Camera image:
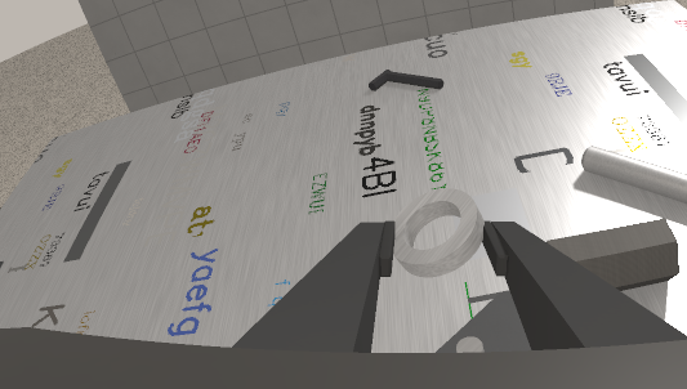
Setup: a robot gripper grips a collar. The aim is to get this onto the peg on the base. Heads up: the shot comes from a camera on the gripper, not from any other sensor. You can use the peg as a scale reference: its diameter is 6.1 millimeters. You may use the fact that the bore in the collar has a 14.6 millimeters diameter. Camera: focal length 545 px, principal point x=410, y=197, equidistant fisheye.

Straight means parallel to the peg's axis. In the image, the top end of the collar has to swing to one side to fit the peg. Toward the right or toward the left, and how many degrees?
Toward the right, 14°
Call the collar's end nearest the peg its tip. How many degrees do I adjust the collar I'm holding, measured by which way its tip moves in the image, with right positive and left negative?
-14°
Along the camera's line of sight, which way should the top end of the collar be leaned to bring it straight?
Away from the camera
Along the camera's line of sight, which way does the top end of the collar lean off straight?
Toward the camera
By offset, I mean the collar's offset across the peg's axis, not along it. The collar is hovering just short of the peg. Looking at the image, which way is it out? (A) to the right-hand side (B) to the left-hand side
B
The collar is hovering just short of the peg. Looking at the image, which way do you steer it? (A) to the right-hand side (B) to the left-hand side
A
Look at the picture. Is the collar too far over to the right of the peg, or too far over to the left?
left
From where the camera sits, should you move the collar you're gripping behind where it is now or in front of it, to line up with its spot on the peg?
In front
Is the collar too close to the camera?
No.
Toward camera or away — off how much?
23.6 mm away from the camera.
